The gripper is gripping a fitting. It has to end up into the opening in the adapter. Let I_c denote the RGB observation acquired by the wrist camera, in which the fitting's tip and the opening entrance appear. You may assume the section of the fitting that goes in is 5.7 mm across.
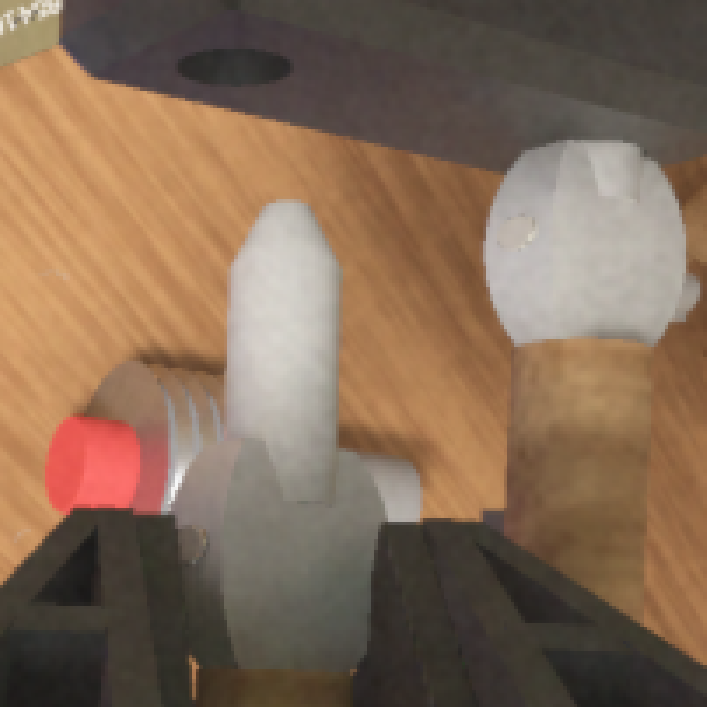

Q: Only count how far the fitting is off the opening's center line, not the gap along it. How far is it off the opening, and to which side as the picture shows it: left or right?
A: 3.0 mm to the right

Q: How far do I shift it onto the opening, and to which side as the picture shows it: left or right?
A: 3.0 mm to the left

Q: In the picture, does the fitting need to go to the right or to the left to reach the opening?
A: It needs to go to the left.
